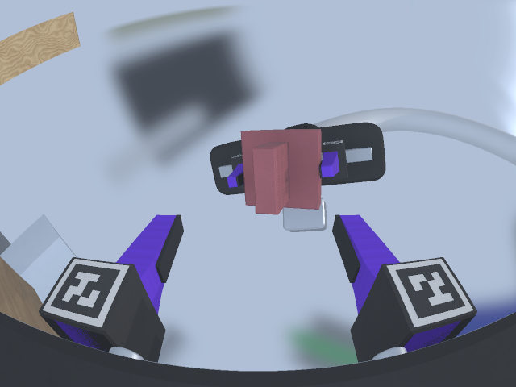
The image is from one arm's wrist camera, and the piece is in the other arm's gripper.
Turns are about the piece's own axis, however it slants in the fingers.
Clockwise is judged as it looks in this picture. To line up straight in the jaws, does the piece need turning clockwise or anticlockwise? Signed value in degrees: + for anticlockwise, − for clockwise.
+7.7
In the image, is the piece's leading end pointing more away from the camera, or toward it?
Toward
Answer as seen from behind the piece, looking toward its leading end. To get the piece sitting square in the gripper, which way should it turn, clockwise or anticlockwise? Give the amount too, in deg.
Clockwise, 7.7°
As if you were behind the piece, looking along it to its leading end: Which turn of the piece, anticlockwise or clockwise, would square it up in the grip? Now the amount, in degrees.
Clockwise, 7.7°
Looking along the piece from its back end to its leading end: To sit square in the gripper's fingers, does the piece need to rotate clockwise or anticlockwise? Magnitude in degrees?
Clockwise, 7.7°
